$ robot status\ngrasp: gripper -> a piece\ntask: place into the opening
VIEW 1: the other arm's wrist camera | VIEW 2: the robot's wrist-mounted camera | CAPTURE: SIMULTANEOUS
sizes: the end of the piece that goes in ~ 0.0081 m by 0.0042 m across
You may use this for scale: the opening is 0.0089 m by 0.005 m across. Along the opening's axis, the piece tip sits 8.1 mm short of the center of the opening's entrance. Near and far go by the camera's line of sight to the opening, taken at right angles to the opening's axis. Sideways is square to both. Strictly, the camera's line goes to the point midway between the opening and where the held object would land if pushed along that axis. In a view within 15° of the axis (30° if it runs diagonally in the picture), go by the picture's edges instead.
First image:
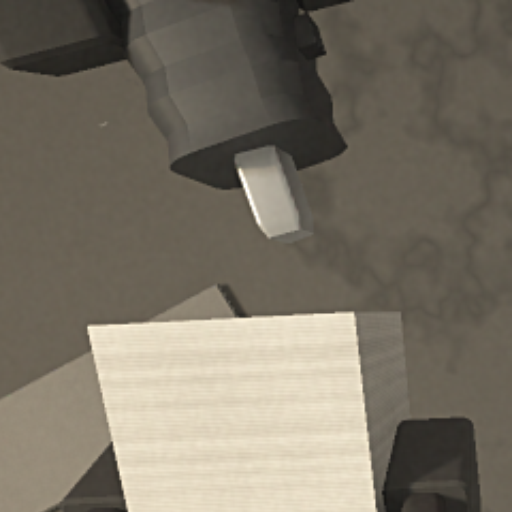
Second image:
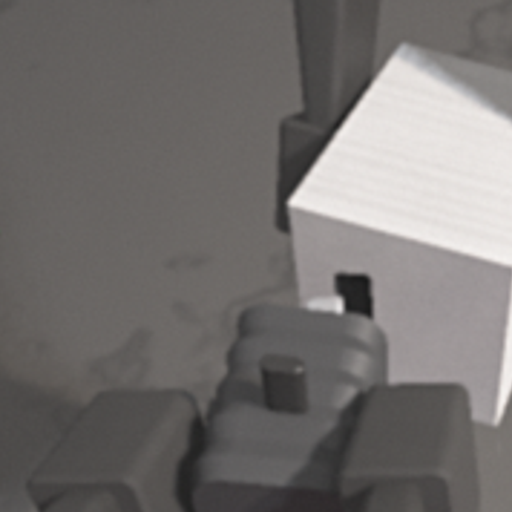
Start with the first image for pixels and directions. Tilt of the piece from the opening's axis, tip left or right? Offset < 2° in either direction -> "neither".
Right
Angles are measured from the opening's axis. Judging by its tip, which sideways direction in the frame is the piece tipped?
Right
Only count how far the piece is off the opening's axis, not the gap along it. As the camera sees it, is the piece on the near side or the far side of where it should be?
the near side
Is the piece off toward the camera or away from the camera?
toward the camera
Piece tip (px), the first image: (293, 236)
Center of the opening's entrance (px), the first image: (315, 315)
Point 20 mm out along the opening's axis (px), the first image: (290, 122)
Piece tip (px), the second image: (327, 316)
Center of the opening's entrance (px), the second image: (354, 298)
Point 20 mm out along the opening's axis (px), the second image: (287, 414)
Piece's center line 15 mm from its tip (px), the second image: (304, 415)
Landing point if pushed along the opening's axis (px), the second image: (353, 272)
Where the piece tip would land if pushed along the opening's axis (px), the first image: (303, 315)
